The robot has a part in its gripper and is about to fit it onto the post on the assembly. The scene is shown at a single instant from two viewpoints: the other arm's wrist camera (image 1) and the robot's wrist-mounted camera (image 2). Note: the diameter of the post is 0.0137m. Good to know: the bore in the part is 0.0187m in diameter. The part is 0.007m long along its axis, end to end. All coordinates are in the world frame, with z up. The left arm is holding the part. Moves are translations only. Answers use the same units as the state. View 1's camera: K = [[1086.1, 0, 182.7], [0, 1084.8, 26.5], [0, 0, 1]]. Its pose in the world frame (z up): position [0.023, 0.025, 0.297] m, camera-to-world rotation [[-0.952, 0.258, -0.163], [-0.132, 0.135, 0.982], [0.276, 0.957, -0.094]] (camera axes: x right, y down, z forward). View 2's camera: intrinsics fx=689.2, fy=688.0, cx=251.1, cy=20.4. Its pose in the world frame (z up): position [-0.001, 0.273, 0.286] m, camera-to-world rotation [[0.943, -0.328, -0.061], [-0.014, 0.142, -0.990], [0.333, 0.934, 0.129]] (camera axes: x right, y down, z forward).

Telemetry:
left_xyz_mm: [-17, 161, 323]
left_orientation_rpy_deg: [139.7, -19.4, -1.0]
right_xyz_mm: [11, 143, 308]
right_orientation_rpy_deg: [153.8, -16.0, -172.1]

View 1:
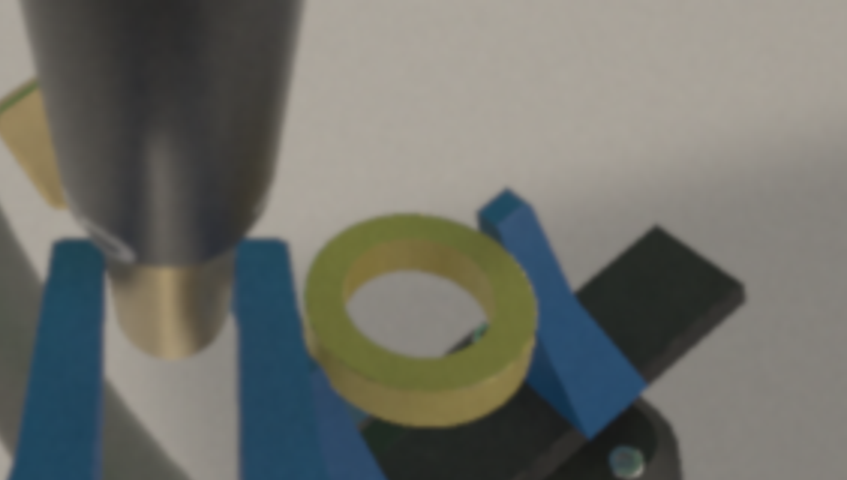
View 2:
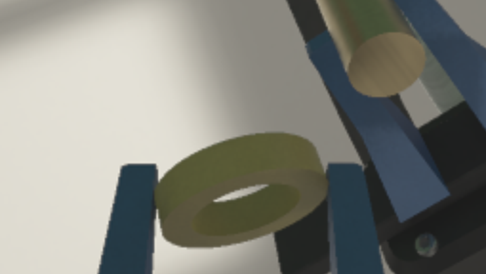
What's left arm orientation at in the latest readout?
[139.7, -19.4, -1.0]
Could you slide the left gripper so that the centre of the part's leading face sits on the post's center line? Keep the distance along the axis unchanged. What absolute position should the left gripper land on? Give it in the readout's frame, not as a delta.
[13, 164, 317]
